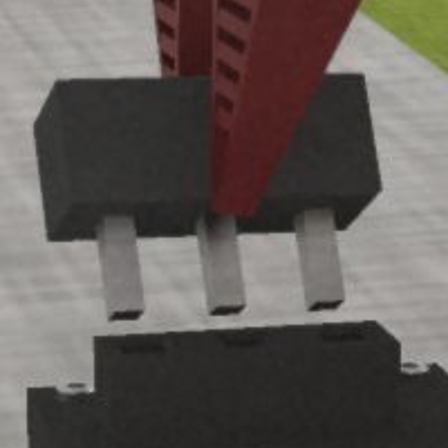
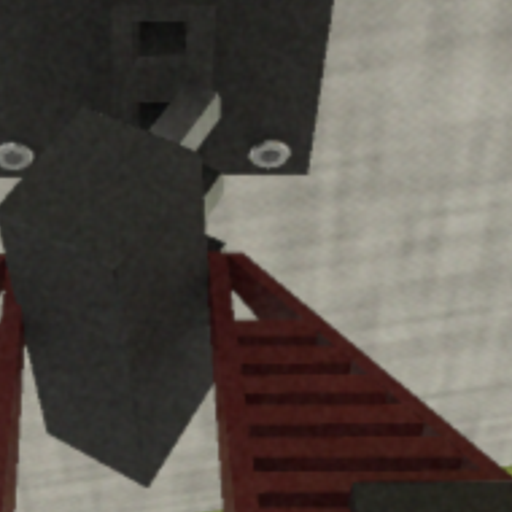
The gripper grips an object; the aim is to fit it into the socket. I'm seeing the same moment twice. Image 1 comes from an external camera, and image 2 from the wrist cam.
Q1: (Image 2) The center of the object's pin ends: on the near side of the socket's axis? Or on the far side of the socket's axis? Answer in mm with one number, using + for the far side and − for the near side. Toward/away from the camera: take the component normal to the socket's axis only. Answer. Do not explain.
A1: 3.8
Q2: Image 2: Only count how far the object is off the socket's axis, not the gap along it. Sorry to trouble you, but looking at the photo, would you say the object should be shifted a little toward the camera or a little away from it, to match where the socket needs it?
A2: toward
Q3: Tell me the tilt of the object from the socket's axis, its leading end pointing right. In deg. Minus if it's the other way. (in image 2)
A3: 32
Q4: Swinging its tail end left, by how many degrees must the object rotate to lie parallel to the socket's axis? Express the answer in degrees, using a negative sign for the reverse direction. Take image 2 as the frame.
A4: -32
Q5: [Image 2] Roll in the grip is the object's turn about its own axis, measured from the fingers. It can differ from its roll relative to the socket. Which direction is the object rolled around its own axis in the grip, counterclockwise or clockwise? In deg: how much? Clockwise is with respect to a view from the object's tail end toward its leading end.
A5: 6° counterclockwise
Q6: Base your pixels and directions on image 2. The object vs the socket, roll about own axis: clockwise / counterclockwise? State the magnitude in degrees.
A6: 5° counterclockwise
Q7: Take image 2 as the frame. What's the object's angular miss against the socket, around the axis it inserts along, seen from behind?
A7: 5 degrees counterclockwise
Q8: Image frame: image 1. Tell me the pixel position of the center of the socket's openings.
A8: (246, 339)
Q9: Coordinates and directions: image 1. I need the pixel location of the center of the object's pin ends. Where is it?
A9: (227, 310)
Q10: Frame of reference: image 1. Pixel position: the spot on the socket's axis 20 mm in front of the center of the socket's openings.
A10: (247, 171)
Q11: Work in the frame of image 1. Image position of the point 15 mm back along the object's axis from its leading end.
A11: (210, 187)
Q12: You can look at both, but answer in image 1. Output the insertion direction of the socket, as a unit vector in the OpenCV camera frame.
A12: [0.01, 0.95, 0.31]
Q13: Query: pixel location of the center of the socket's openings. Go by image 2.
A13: (161, 122)
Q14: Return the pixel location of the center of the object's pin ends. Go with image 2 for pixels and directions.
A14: (208, 177)
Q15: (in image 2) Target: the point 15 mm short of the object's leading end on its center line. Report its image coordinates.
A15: (136, 276)
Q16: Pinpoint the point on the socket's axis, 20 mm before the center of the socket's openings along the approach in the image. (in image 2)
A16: (167, 273)
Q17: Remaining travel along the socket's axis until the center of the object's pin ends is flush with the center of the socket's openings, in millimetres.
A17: 5.0 mm
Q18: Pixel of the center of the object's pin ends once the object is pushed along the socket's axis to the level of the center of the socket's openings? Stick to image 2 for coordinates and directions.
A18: (206, 142)
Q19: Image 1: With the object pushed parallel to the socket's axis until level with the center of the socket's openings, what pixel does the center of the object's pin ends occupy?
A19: (227, 352)
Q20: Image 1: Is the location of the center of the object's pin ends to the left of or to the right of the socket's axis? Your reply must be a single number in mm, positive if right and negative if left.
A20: -2.2
